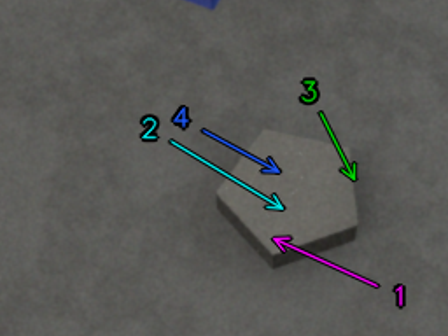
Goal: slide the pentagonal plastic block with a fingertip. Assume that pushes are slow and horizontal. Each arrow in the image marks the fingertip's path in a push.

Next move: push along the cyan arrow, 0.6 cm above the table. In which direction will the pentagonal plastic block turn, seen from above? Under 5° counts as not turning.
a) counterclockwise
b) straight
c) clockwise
a
